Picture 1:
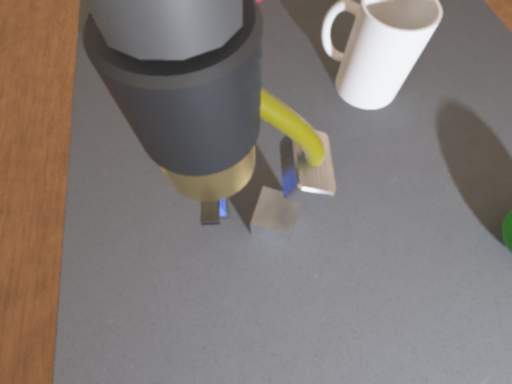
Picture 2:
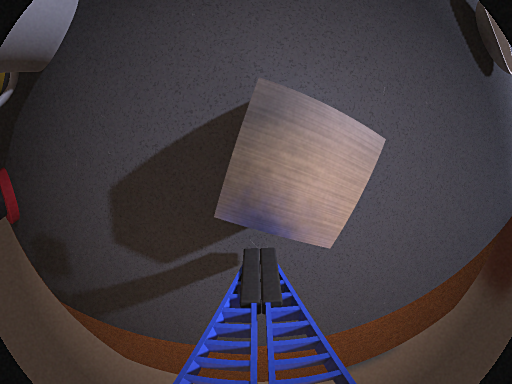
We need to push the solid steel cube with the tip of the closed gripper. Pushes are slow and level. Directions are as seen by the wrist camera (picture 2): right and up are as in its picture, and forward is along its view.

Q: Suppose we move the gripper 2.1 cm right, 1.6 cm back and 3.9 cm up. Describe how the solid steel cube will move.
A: It slides, and turns counterclockwise by about 30° (seen from above).

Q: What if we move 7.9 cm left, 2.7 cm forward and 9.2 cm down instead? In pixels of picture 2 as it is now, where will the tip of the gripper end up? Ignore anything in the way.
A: [170, 330]

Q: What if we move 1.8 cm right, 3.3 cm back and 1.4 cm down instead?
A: [307, 312]

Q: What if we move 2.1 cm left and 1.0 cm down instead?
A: [220, 271]

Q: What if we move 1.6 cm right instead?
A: [290, 254]

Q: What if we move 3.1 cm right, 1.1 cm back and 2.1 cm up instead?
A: [326, 217]
